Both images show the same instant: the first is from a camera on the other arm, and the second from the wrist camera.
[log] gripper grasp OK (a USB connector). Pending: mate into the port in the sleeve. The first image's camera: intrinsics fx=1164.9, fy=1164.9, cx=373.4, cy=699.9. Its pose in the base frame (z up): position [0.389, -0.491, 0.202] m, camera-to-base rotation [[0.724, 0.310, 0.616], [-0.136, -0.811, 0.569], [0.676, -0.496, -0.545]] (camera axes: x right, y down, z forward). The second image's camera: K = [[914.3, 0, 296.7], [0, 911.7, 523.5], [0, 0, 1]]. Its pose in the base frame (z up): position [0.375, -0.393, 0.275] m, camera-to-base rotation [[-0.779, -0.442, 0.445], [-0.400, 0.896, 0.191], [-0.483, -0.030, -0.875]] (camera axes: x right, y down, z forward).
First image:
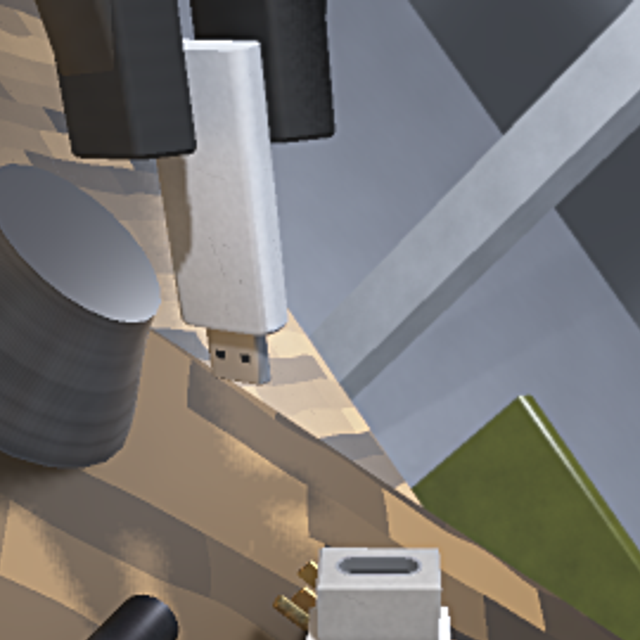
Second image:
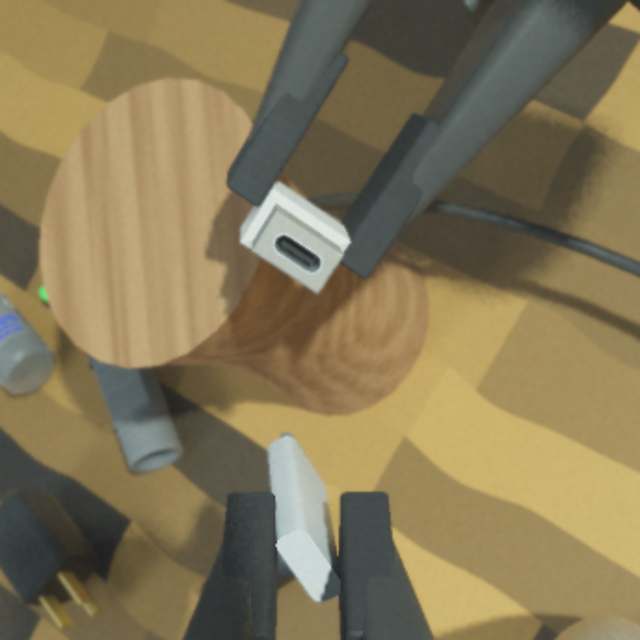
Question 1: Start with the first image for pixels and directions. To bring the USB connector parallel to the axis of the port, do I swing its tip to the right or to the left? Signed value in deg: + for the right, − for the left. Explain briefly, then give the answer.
Tip at (241, 378)
30 mm back along its center line: (207, 117)
If it were straight, that would be at (221, 119)
The difference has a component of 14.0 px to the left
At about 9.17 px/mm, that's 14.0 / 9.17 = 1.5 mm
Its back end leans asin(1.5 / 30) = 3° that way, so its tip points to the right
So: -3
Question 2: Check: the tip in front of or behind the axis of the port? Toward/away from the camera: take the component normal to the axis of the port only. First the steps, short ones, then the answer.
The first image: tip at (241, 378), port at (378, 565)
The second image: tip at (294, 449), port at (297, 253)
Let g be the gap along the axis, d the offset away from the first image's camera, and s the offset to the right in the first image
s ≈ -15.3 mm
In the first image it looks 23.4 mm out along the axis: 0.83 g + 0.55 d + 0.04 s = 23.4
In the second image it looks -7.3 mm across the axis (right is positive): -0.65 d - 0.76 s = -7.3
Solving: g = 9.6 mm, d = 29.1 mm
So: Behind
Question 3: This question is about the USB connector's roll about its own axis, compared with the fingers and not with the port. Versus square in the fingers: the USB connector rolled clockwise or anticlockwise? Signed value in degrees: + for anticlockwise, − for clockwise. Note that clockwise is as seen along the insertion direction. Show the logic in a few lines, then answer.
Across its tip, its midline runs from (214, 374) to (269, 382)
Square in the fingers, that would run from (226, 368) to (257, 388)
So it's rolled about 29° anticlockwise
So: 29
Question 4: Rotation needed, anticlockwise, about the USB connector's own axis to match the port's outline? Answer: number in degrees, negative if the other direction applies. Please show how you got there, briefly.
Across its tip, its midline runs from (214, 374) to (269, 382)
Matched to the port, that would run from (209, 380) to (274, 376)
So it's rolled about 27° clockwise
So: 27
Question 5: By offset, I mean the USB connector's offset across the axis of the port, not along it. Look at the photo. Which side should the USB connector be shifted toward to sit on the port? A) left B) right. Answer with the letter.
B
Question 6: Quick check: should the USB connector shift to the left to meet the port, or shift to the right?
It should shift to the right.
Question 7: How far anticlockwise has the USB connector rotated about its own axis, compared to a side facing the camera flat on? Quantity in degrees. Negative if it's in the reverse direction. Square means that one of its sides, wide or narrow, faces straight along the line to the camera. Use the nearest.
-35
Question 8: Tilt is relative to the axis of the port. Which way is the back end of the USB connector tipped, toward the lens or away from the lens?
Away from the lens
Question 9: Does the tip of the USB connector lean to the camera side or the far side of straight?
It leans to the camera side, by 2°.
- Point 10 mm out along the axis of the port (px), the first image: (379, 487)
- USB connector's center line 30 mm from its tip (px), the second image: (306, 540)
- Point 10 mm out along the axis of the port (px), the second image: (300, 267)
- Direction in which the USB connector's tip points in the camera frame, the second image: [-0.07, -0.54, 0.84]
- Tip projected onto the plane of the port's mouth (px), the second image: (292, 429)
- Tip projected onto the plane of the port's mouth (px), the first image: (247, 445)
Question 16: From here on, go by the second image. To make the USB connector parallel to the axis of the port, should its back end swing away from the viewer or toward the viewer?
Toward
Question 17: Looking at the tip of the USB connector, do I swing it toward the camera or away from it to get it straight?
Away
